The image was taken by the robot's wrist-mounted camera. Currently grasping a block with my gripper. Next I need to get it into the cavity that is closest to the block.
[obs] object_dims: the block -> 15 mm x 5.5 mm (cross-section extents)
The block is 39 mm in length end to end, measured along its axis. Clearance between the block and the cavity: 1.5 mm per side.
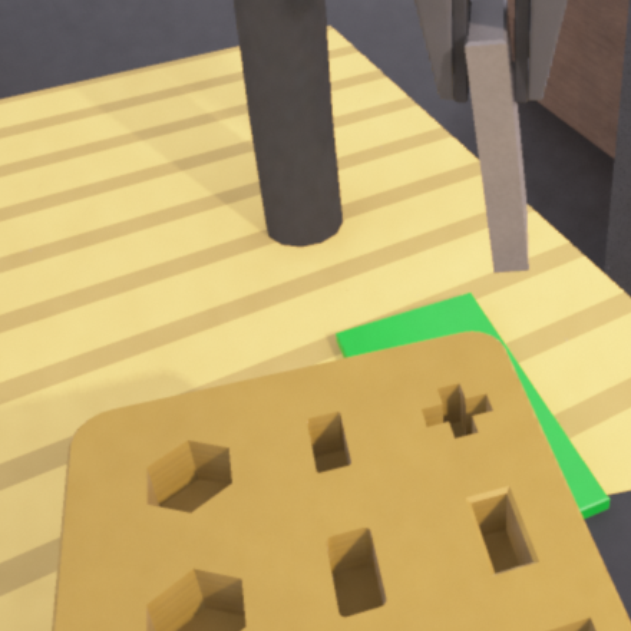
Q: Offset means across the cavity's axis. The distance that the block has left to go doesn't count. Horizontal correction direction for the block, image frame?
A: left
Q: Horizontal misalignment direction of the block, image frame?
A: right
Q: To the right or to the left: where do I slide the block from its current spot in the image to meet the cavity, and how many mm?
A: To the left, 1.2 mm
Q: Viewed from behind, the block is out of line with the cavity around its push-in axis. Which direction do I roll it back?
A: Counterclockwise
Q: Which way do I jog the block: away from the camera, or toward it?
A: away
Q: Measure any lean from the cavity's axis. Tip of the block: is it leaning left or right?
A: Right.
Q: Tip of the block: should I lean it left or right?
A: Left.
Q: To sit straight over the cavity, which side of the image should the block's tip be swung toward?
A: Left
